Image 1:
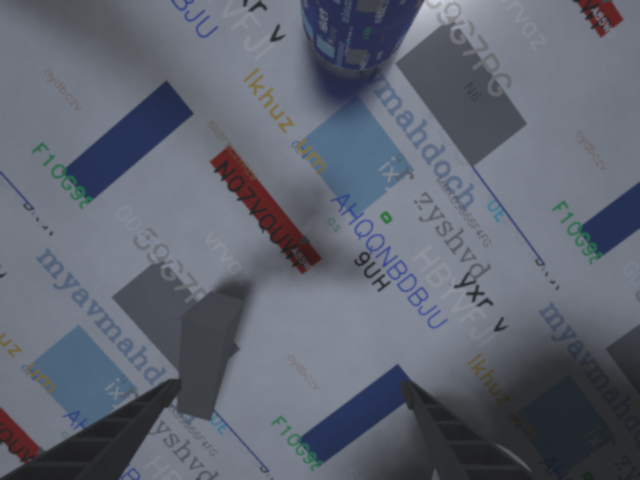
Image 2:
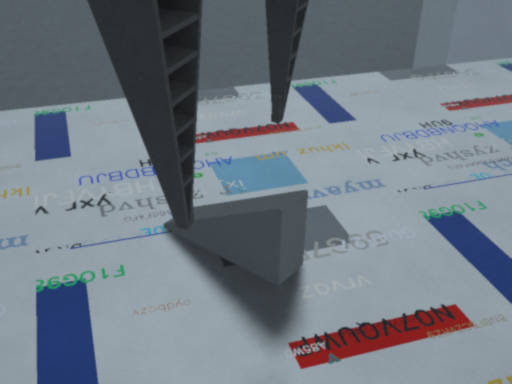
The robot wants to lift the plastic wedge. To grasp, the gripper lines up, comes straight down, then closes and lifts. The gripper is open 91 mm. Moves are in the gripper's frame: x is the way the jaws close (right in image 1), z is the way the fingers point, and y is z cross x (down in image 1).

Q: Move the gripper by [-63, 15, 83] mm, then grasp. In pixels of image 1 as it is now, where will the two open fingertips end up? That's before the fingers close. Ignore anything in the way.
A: [135, 338] and [274, 339]

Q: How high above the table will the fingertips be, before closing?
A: 11 mm

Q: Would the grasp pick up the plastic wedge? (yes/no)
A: yes

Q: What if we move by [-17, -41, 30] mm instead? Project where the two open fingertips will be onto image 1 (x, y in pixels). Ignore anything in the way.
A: [168, 270] and [355, 273]

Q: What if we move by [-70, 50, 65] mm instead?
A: [110, 404] and [259, 405]
